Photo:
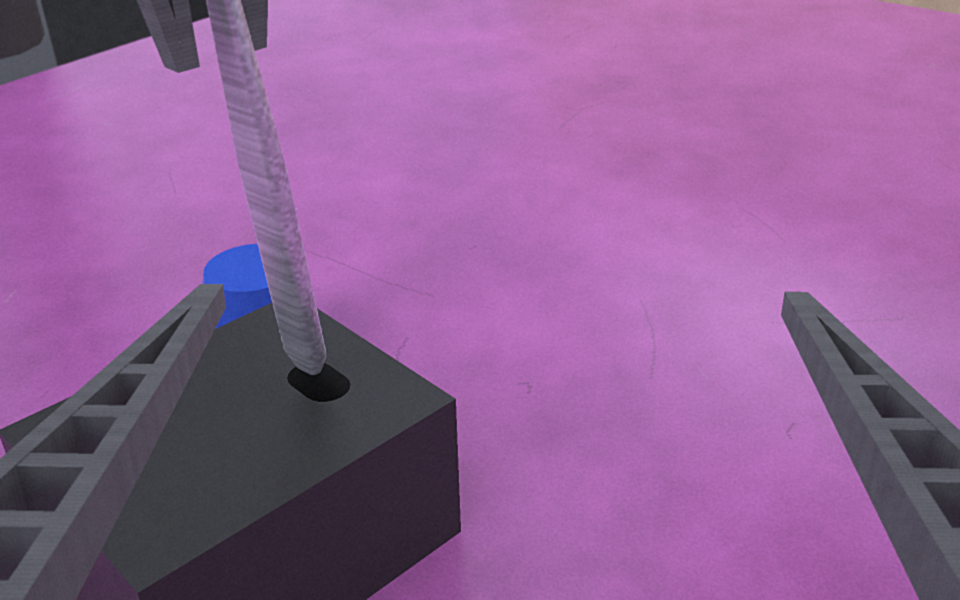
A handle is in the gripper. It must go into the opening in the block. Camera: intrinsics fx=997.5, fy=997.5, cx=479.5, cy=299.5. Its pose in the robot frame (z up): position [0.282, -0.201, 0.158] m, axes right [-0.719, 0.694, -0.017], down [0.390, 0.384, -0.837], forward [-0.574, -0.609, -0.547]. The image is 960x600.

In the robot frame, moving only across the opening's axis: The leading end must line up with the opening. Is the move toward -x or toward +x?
-x
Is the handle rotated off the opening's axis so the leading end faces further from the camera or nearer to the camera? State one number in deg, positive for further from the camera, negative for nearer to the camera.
4
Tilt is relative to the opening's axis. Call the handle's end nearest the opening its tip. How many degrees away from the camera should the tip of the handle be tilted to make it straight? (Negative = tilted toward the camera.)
-4°
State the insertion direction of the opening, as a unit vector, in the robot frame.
[0.00, 0.00, -1.00]
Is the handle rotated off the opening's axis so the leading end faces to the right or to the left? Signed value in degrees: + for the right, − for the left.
4
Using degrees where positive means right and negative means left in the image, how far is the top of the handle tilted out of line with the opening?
-4°
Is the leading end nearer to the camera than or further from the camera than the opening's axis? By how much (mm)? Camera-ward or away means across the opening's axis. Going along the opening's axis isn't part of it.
Nearer, 0.6 mm
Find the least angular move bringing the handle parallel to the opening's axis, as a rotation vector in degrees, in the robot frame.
[2, -6, 0]
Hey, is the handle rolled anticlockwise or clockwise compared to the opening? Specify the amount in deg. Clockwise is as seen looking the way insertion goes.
Anticlockwise, 9°
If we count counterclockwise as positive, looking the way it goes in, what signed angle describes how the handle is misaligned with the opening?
9°
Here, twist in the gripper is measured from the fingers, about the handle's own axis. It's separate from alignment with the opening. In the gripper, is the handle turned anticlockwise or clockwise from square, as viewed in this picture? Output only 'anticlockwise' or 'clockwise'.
anticlockwise
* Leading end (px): (308,367)
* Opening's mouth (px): (318,381)
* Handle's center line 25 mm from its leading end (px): (284,264)
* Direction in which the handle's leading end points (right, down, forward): [0.07, 0.78, 0.62]
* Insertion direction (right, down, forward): [0.02, 0.84, 0.55]
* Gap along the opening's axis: 4.2 mm
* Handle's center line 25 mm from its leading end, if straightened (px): (293,257)
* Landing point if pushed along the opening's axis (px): (311,384)
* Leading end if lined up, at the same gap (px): (316,364)
